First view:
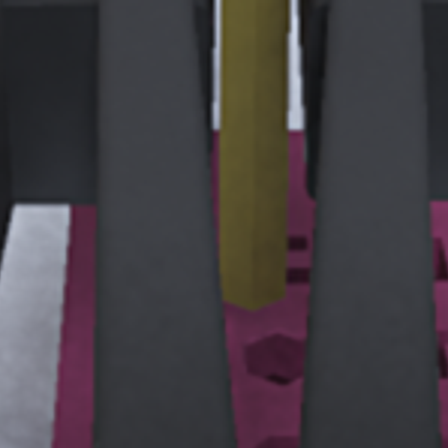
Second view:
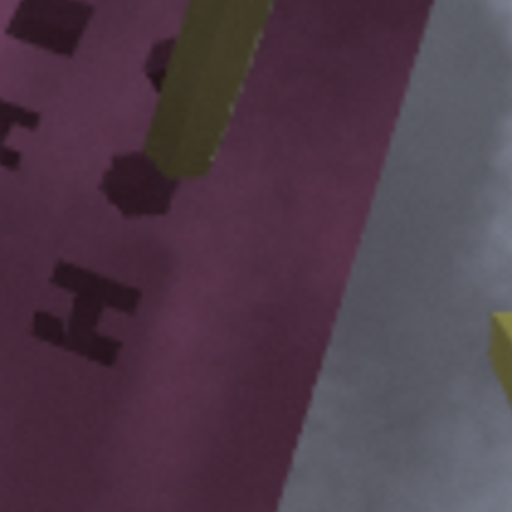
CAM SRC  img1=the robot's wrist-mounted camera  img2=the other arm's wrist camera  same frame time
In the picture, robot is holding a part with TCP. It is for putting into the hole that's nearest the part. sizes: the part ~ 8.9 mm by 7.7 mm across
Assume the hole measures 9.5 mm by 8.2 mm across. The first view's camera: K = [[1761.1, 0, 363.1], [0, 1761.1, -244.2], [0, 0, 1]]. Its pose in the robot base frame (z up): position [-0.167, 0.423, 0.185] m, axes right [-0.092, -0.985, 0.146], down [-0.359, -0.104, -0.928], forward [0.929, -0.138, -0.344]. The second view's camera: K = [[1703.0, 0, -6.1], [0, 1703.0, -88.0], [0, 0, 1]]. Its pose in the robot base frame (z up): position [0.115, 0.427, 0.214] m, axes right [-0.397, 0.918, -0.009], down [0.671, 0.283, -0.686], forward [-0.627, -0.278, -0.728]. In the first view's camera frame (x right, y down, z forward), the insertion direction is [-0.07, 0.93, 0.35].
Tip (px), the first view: [252, 284]
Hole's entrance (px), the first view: [280, 356]
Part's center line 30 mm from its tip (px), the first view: [254, 68]
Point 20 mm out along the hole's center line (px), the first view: [290, 215]
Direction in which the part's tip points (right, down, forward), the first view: [-0.03, 0.91, 0.40]
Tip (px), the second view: [180, 149]
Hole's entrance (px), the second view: [139, 183]
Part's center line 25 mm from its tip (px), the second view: [228, 8]
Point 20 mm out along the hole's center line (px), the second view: [161, 83]
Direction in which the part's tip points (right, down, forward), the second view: [-0.12, 0.68, 0.72]
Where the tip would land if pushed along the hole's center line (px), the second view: [168, 197]
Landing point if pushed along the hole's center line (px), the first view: [247, 354]
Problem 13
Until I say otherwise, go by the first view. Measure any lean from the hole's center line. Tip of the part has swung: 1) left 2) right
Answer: 2
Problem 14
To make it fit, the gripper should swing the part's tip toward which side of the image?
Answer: Left
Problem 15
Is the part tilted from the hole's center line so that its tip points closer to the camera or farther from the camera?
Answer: Farther
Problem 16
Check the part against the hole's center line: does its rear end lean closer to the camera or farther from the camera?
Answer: Closer
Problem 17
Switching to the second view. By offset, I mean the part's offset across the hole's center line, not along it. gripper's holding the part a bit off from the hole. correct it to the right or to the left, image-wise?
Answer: to the left
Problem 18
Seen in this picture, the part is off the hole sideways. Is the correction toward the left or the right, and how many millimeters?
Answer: Toward the left, 3.7 mm
